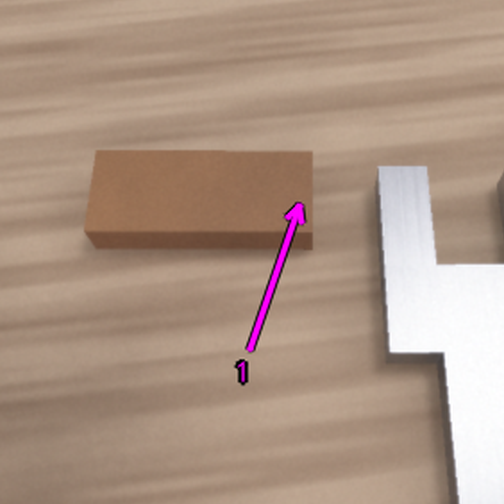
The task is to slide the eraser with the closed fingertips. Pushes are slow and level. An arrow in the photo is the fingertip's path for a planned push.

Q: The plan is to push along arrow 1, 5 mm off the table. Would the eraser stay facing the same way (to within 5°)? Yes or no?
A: No
